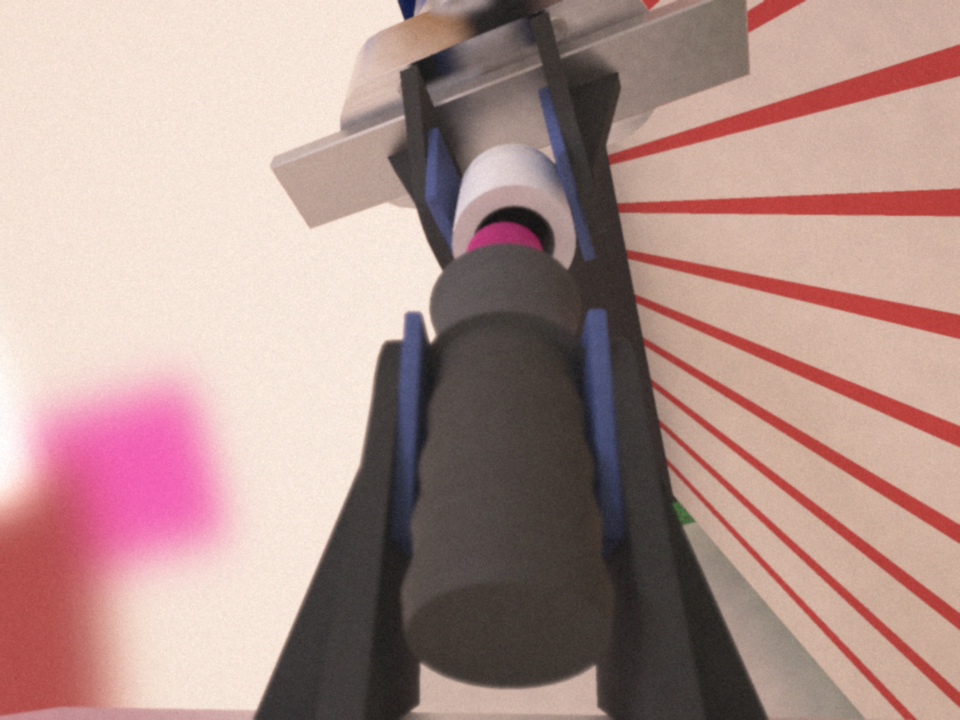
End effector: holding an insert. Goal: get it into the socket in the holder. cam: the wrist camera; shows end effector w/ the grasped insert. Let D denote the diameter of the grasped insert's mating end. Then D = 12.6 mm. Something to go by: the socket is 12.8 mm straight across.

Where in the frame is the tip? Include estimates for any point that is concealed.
(504, 256)
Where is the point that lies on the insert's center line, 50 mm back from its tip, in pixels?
(506, 494)
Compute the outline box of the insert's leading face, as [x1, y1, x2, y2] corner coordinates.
[467, 222, 540, 288]
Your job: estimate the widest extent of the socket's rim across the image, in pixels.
76 px
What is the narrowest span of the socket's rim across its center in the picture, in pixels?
70 px
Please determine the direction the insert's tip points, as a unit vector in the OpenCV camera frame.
[0.03, -0.62, 0.79]
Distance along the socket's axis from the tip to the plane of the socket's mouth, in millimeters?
4 mm
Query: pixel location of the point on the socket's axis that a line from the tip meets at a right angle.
(514, 255)
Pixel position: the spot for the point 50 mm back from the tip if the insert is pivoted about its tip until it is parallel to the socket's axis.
(505, 479)
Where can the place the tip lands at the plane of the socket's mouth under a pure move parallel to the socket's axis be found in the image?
(504, 246)
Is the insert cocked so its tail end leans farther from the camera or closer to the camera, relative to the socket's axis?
Farther
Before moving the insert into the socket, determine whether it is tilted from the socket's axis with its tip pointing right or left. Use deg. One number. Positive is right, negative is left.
0
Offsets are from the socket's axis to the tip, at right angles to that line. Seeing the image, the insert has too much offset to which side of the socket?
The left
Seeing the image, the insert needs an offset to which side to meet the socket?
The right
